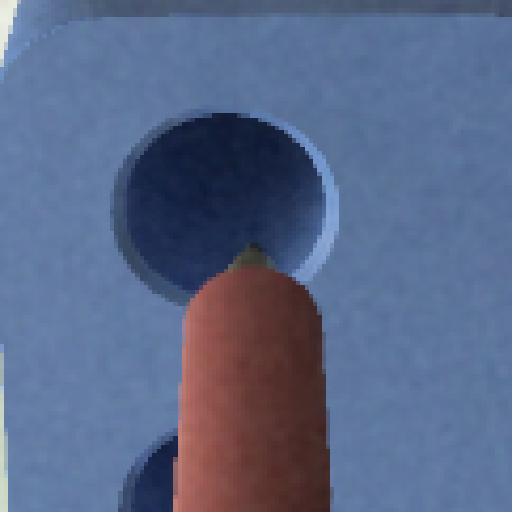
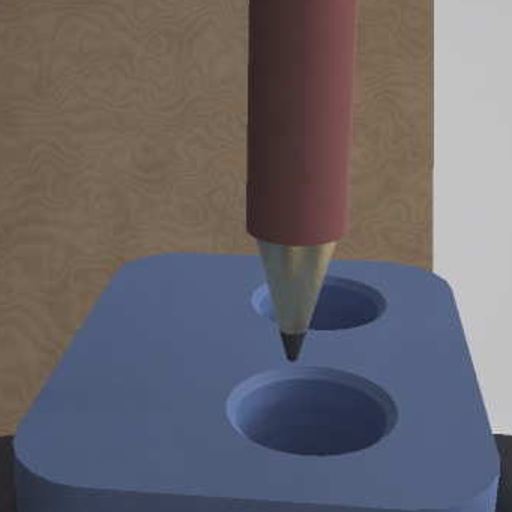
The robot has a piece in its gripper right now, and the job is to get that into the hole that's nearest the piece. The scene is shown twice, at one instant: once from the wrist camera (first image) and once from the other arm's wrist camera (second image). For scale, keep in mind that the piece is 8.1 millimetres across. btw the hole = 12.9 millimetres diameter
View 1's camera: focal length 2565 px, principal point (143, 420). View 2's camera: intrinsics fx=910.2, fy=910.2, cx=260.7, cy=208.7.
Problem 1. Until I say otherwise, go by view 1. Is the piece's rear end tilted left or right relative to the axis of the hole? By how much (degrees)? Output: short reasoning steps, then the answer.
Leading end at (253, 248)
30 mm back along its center line: (253, 480)
If it were straight, that would be at (253, 480)
The difference has a component of 0.5 px left
At about 19.21 px/mm, that's 0.5 / 19.21 = 0.0 mm
Its rear end leans asin(0.0 / 30) = 0° that way
Answer: 0 degrees
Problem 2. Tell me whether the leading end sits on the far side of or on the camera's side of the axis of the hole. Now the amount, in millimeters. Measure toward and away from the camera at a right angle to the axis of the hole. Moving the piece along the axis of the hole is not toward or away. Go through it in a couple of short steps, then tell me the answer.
View 1: leading end at (253, 248), hole at (224, 212)
View 2: leading end at (292, 359), hole at (311, 407)
Let g be the gap along the axis, d the offset away from view 1's camera, and s the offset to the right in view 1
s ≈ 1.8 mm
In view 1 it looks 2.2 mm out along the axis: 0.39 g + 0.92 d - 0.01 s = 2.2
In view 2 it looks 3.9 mm out along the axis: 0.86 g + 0.51 d + 0.01 s = 3.9
Solving: g = 4.1 mm, d = 0.7 mm
Answer: 0.7 mm to the far side
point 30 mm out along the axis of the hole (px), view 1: (219, 431)
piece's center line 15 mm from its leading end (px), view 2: (297, 189)
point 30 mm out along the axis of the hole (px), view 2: (325, 51)
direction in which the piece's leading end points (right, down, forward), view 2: [-0.02, 0.95, 0.31]
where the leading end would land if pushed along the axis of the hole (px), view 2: (290, 401)
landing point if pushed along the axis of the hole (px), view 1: (253, 223)
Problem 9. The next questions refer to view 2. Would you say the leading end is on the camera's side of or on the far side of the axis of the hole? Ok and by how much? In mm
0.8 mm to the far side
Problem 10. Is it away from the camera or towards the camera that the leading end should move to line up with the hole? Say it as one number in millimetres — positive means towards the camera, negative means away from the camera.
+0.8
